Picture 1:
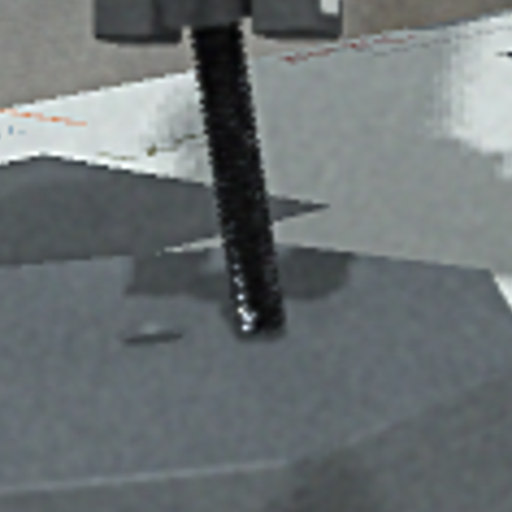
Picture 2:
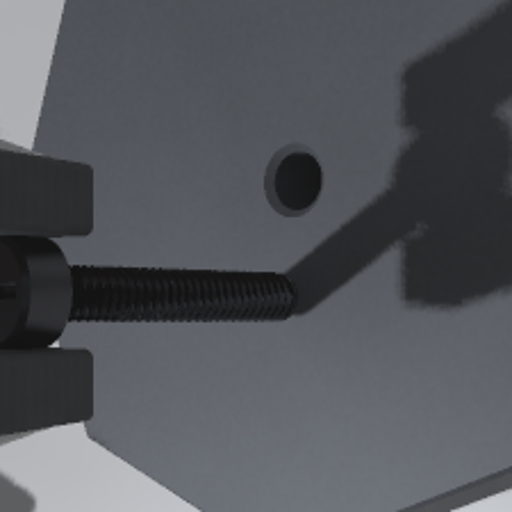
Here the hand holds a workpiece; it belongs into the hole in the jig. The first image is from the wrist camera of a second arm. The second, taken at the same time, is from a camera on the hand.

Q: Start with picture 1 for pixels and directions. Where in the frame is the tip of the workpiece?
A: (261, 325)
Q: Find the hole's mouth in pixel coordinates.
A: (152, 333)
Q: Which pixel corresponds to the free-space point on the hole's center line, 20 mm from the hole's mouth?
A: (133, 161)
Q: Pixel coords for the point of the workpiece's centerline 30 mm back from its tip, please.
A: (220, 63)
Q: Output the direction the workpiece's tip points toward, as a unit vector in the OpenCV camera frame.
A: [0.12, 0.95, 0.28]
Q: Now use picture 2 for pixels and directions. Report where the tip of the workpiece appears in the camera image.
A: (281, 297)
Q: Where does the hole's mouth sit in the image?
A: (293, 180)
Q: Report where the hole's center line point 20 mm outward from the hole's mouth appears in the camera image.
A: (181, 168)
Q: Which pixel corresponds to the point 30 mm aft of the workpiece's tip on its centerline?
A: (81, 293)
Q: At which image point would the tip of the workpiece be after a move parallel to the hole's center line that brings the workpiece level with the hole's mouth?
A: (289, 297)
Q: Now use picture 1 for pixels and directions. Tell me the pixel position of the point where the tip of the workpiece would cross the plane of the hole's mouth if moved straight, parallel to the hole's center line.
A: (262, 338)
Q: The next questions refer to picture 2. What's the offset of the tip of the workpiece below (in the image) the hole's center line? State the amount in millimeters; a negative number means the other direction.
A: 14.0
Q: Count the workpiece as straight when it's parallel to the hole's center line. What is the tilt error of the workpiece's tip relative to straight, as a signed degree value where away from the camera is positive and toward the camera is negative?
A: -5.9°
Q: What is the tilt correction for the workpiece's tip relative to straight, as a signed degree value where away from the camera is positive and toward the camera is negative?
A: +5.9°
